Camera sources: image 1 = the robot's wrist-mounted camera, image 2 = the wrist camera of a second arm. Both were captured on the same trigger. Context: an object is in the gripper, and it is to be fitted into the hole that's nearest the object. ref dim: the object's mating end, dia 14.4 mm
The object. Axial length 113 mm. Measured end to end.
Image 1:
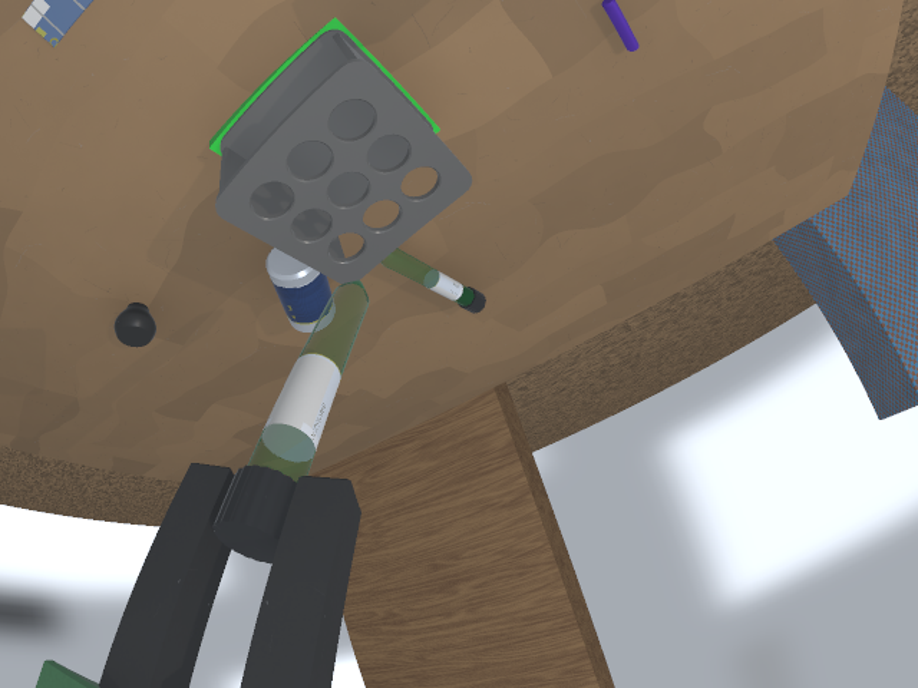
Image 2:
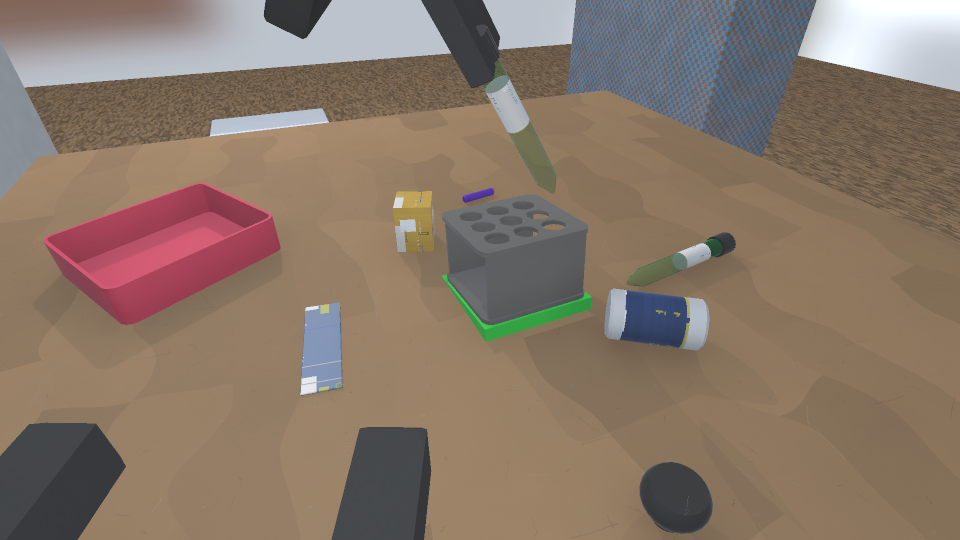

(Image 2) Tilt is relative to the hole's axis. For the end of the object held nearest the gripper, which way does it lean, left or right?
left
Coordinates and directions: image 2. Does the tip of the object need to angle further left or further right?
Further left
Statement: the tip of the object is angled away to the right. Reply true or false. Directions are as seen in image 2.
true
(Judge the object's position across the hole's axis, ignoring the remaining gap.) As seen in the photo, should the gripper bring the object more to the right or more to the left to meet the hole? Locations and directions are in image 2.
It should bring it more to the right.
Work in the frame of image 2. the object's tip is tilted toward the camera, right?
no
